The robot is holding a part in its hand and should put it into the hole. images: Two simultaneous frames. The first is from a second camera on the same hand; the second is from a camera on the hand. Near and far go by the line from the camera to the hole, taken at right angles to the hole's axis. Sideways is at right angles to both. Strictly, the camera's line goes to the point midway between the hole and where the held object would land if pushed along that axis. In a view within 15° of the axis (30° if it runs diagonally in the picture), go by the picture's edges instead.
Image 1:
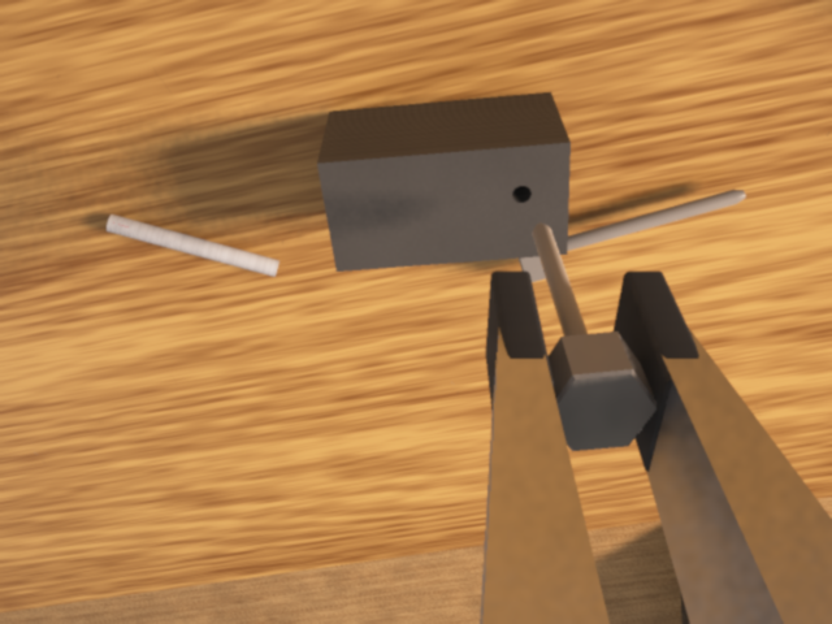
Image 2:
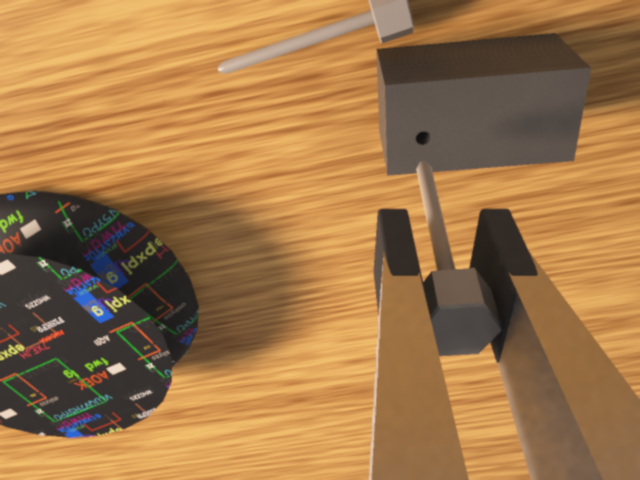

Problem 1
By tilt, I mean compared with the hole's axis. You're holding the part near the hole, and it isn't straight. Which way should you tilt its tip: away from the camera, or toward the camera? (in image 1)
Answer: toward
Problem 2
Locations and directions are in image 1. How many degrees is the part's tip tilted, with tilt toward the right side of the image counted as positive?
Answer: -2°
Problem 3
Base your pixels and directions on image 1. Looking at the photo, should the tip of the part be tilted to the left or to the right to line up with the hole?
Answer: To the right.
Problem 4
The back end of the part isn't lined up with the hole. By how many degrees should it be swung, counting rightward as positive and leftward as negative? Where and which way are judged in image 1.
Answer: -2°
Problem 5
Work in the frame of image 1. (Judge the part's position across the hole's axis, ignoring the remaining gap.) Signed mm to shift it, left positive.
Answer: 2.2 mm
